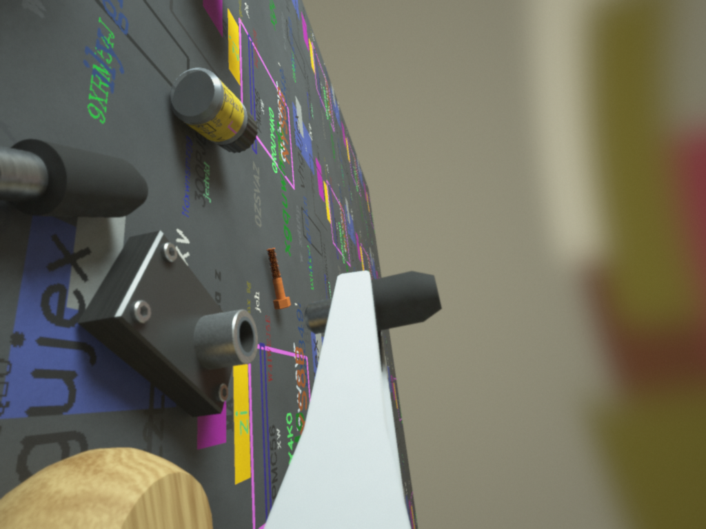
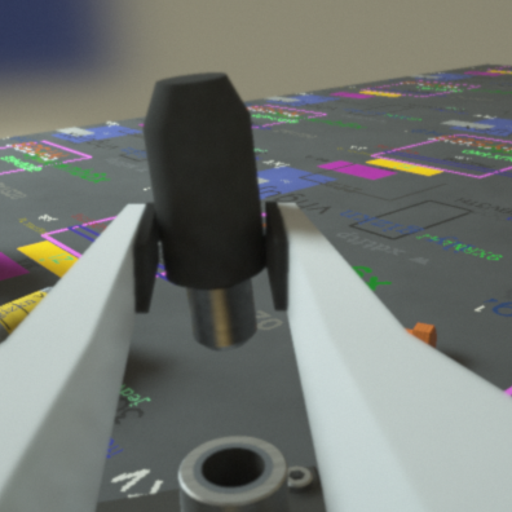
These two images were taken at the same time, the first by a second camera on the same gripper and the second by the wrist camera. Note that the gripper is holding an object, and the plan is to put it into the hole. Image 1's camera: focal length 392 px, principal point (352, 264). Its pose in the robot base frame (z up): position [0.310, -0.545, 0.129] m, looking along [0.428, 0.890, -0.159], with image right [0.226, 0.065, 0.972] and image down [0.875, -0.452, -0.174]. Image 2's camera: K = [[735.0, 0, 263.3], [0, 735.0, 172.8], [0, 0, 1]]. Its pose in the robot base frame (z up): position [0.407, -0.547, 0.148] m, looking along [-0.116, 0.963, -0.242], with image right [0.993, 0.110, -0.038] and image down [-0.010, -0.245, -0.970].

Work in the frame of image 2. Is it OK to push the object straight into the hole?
No. Swing the object's rear end 4° to the right, pivoting on its tip. Shift the object 3.8 mm nearer to the camera. Then push it straight in.
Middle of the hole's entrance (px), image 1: (246, 336)
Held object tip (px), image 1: (308, 319)
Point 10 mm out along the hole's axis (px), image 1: (272, 332)
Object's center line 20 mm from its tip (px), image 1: (361, 308)
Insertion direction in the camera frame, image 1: [-0.97, 0.17, 0.16]
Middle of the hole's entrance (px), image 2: (233, 467)
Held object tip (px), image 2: (226, 339)
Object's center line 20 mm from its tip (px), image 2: (212, 235)
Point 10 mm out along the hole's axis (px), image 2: (230, 418)
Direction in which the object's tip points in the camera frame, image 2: [0.11, 0.96, 0.25]
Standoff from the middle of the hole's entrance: 23.4 mm
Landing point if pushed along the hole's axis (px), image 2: (232, 454)
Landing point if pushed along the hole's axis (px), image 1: (249, 328)

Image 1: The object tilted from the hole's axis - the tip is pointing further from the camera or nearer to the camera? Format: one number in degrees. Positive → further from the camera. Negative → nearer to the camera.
3

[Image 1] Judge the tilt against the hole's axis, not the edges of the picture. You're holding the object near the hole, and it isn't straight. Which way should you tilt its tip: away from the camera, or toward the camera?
toward
